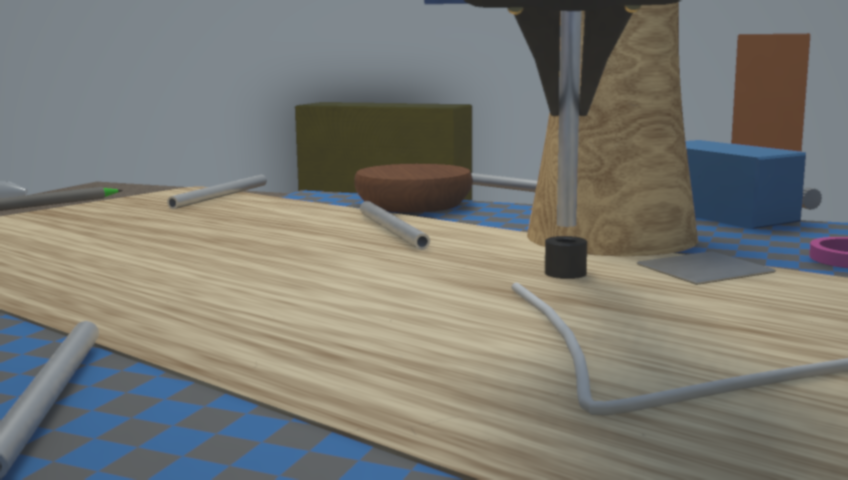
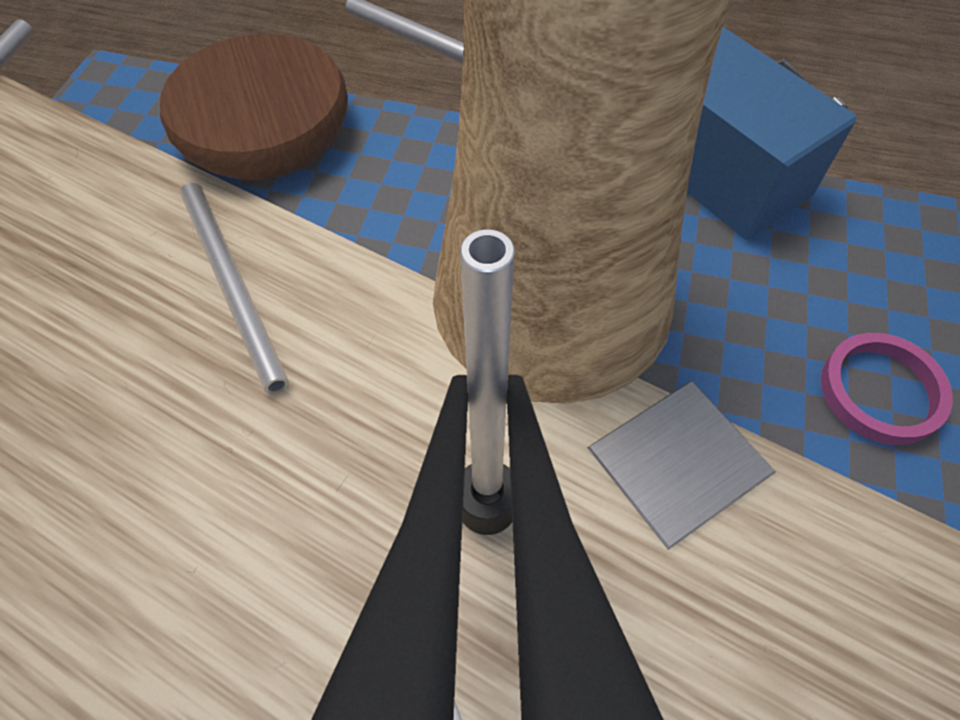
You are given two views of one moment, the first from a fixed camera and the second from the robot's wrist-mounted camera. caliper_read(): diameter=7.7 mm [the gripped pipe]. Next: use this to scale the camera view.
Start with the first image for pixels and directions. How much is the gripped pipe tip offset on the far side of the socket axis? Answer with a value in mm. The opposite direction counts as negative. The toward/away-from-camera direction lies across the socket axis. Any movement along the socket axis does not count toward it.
-0.1
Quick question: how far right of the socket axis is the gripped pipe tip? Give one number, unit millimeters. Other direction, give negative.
0.0
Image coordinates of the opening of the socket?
x=566, y=240
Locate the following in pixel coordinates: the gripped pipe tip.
x=566, y=224
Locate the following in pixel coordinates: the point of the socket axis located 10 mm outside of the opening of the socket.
x=566, y=215
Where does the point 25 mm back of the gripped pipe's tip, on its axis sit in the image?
x=567, y=162
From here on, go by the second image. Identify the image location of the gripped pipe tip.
x=487, y=480
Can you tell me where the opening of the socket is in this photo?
x=487, y=488
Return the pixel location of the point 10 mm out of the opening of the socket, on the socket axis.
x=487, y=474
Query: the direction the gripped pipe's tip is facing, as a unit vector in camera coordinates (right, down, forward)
[0.00, 0.50, 0.87]
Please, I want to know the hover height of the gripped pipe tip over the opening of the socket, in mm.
6.3
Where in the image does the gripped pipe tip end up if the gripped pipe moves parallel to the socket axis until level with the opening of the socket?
x=487, y=489
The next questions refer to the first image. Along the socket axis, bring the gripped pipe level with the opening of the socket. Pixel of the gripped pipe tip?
x=566, y=240
